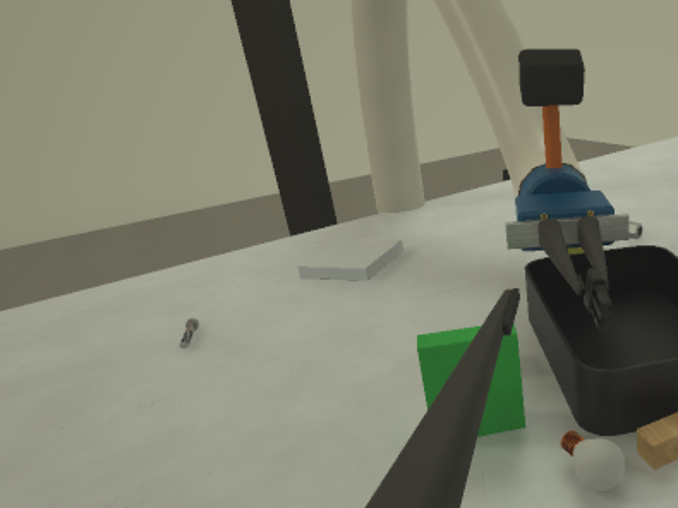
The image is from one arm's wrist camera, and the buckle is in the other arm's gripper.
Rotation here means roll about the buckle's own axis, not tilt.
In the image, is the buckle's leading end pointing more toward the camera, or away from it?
Toward
